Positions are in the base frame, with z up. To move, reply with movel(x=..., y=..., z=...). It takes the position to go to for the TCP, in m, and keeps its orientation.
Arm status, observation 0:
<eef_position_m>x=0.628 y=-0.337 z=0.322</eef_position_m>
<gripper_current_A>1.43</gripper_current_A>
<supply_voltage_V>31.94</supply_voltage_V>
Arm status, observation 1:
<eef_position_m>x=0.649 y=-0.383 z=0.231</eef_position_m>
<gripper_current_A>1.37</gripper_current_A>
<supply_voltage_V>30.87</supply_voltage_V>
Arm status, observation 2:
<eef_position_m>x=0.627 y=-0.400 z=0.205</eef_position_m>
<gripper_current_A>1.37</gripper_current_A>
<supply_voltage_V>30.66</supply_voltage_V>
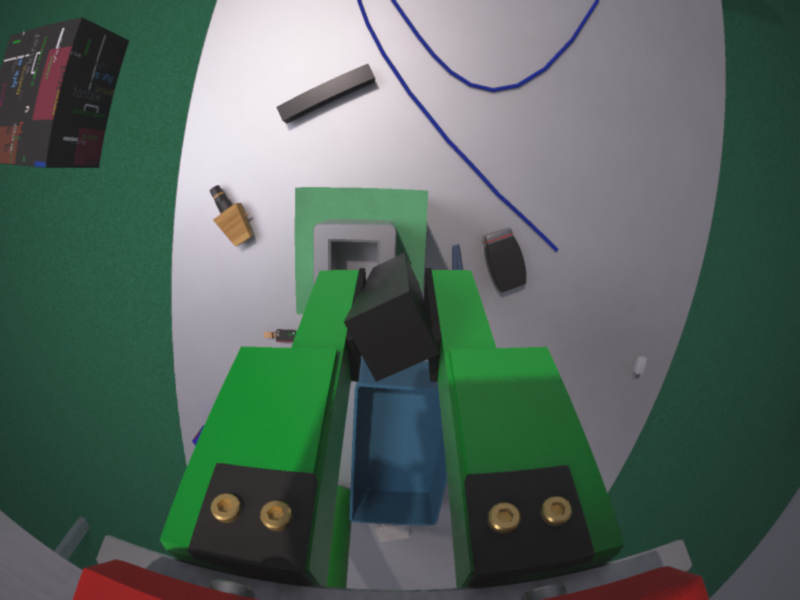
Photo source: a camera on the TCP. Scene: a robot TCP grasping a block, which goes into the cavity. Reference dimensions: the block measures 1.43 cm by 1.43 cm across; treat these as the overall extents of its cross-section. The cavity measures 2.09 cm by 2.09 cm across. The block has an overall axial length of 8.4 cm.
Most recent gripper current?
1.37 A
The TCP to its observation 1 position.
movel(x=0.649, y=-0.383, z=0.231)
